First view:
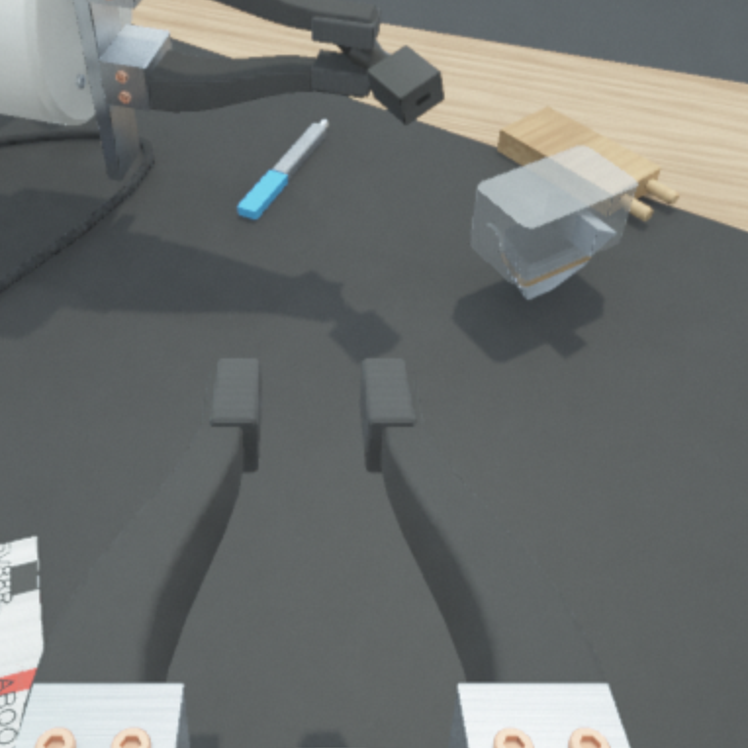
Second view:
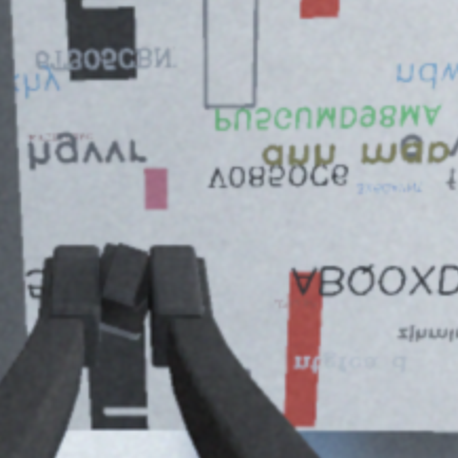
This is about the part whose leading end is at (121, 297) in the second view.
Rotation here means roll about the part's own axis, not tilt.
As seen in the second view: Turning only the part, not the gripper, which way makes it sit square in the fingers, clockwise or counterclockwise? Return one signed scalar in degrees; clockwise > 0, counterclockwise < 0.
-18
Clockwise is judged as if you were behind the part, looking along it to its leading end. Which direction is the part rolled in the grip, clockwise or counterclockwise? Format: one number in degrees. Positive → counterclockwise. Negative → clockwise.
-18
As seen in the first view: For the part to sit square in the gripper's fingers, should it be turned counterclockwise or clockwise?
clockwise
